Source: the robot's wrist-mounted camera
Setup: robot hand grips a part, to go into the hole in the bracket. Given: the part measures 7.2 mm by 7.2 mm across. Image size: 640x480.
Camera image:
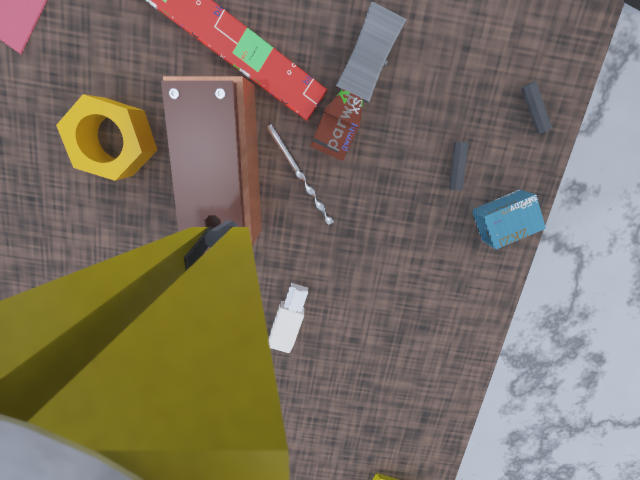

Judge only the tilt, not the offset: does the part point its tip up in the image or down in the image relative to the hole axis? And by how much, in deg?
Down, 6°
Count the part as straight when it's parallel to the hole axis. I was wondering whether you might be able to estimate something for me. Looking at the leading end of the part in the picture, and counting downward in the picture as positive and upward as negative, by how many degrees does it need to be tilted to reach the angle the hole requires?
-6°
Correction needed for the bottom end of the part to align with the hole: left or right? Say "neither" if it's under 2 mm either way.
Left
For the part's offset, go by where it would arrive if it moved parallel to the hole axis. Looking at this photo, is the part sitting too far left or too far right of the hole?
It's sitting too far right.
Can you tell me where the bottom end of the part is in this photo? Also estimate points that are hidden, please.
(230, 228)
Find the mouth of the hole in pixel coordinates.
(212, 223)
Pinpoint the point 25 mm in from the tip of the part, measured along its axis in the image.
(215, 238)
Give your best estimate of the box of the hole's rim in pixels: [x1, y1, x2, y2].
[204, 215, 220, 230]
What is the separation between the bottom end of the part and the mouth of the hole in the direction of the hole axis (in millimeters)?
11 mm
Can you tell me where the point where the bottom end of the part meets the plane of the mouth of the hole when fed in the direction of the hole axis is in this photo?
(235, 222)
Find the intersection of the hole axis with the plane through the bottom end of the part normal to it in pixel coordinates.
(205, 229)
